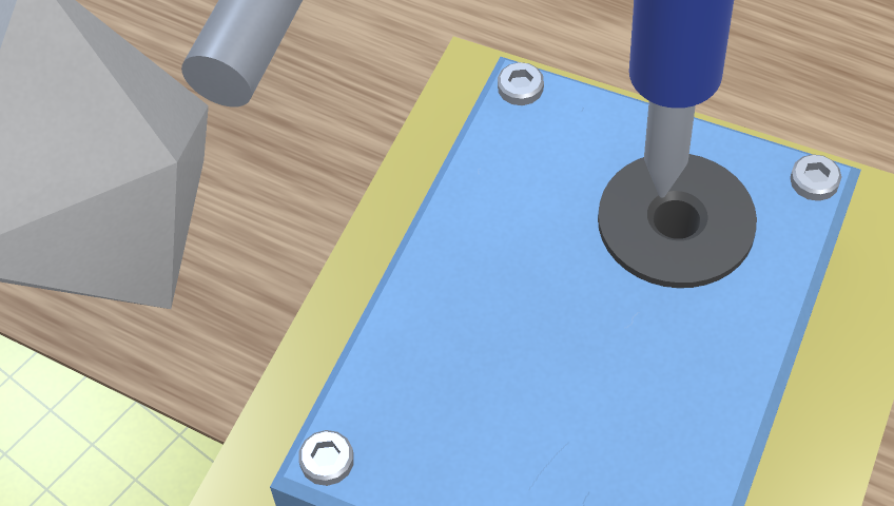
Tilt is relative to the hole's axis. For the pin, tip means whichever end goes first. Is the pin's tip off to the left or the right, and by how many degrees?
The right, 2°
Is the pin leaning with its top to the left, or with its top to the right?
Top to the left
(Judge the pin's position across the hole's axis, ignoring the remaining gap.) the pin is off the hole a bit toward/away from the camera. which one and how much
toward, 2 mm
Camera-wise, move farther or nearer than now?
Farther
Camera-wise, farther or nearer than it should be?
Nearer
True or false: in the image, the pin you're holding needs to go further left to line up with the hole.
False
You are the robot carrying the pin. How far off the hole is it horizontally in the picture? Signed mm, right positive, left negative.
-2 mm
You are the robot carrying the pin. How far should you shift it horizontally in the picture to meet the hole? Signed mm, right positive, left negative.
+2 mm
